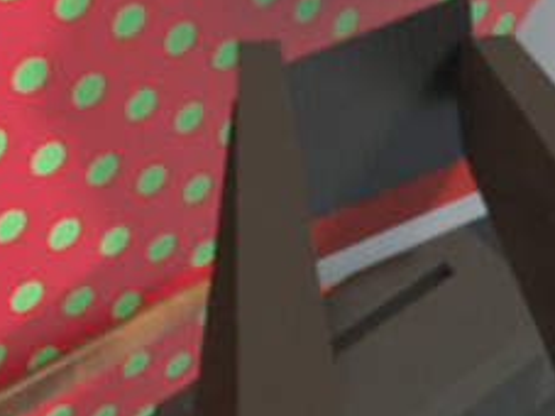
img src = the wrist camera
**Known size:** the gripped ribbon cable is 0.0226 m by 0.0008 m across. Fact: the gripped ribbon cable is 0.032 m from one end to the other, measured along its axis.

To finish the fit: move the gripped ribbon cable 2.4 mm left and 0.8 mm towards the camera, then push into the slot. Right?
No. Swing the gripped ribbon cable's back end 7 degrees right and 4 degrees towards the camera, pivoting on its leading end. Turn it 14 degrees counterclockwise, as seen from its back end. Then make that move, and slide it straight in.
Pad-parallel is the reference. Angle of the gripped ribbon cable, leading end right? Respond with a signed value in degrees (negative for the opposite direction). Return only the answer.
+9
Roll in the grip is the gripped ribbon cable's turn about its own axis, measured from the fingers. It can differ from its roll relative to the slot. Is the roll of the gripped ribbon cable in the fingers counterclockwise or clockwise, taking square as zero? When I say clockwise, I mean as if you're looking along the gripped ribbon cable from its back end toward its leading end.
counterclockwise
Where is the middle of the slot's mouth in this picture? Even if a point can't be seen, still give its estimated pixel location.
[374, 317]
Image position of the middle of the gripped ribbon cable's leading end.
[397, 249]
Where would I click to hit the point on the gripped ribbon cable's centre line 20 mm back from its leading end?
[380, 120]
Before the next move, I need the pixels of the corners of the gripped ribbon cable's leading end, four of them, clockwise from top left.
[307, 286], [482, 209], [485, 213], [310, 290]
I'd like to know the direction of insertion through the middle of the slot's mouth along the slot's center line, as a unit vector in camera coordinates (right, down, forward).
[0.07, 0.73, 0.68]
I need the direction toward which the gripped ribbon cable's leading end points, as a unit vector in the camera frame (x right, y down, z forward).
[0.18, 0.77, 0.61]
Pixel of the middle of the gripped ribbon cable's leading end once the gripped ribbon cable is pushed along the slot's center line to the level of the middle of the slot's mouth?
[395, 313]
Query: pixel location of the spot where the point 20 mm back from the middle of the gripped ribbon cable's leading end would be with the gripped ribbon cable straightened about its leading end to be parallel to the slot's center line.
[403, 130]
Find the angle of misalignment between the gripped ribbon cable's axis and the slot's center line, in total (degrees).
8
